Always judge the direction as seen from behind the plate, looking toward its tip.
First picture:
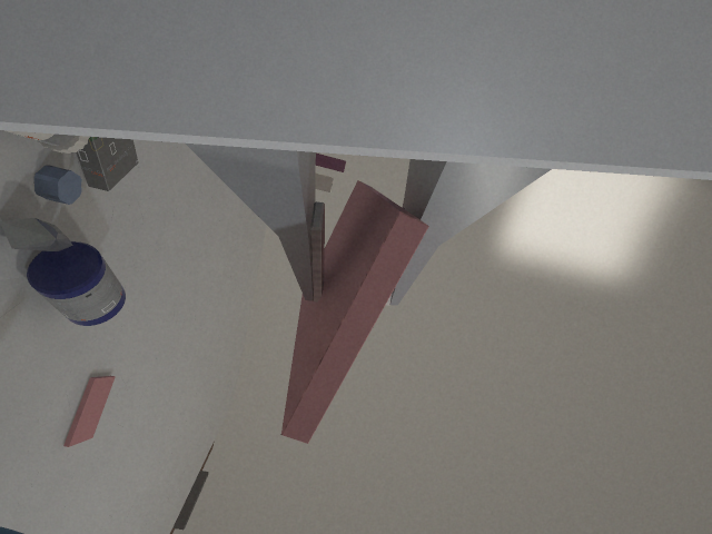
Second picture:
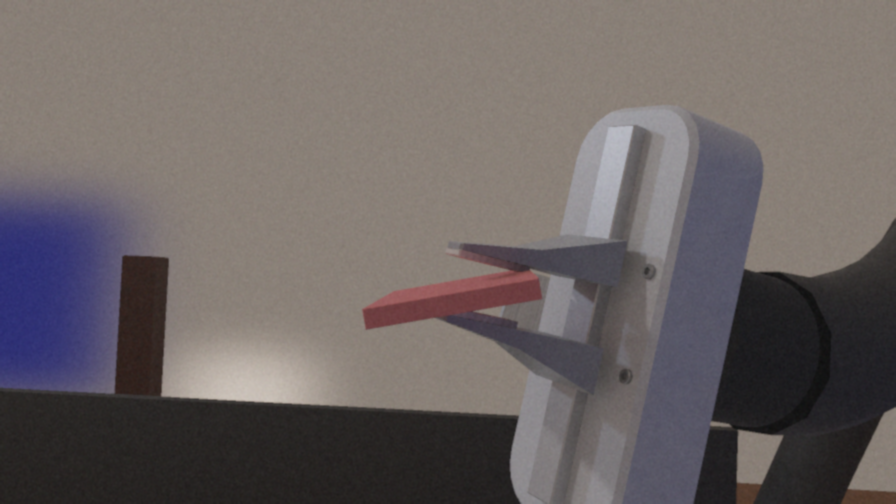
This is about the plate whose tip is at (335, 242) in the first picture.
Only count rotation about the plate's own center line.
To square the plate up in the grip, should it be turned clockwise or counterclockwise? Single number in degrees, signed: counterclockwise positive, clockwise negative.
22.9
